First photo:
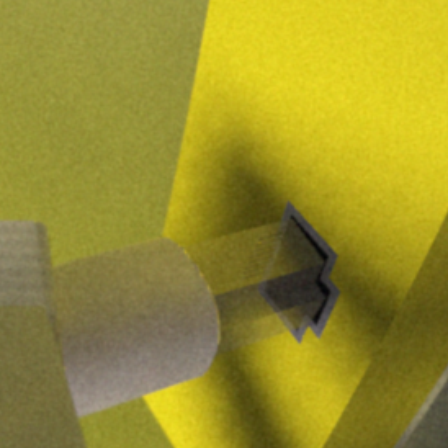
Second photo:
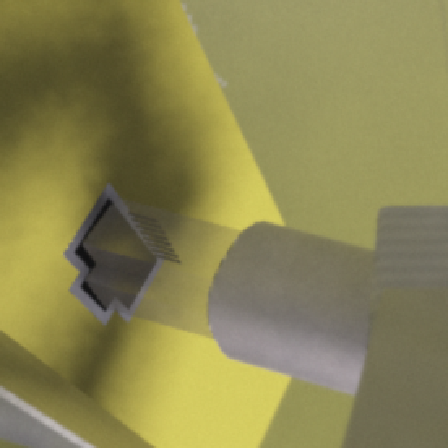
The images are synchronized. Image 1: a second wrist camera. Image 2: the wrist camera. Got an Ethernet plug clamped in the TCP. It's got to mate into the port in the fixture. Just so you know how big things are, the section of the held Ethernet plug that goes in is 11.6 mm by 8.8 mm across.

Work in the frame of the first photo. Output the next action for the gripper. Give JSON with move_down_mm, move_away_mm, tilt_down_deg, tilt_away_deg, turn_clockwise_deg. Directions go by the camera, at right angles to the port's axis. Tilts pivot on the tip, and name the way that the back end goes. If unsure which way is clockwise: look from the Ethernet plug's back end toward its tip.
{"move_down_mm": 0.1, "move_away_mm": -0.1, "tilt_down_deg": -1, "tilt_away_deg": -1, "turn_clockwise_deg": -7}
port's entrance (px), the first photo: [295, 274]
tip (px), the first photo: [292, 273]
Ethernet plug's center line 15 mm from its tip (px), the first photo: [182, 306]
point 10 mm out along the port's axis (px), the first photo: [224, 294]
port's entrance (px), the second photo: [118, 256]
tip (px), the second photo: [121, 255]
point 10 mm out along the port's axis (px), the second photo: [201, 280]
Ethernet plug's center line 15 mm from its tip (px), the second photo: [245, 290]
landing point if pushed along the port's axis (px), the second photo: [119, 255]
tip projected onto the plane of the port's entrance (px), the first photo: [294, 272]
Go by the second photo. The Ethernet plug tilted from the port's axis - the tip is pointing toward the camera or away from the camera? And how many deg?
1° away
